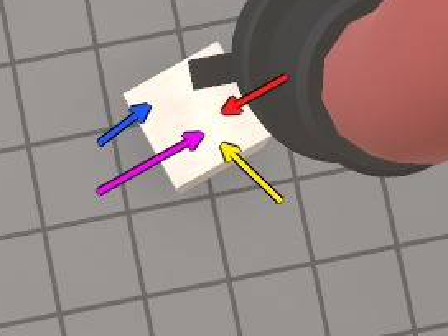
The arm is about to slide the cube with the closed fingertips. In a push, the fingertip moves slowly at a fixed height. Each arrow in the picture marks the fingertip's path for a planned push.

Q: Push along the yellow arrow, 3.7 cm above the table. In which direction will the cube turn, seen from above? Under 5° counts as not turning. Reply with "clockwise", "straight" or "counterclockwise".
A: straight
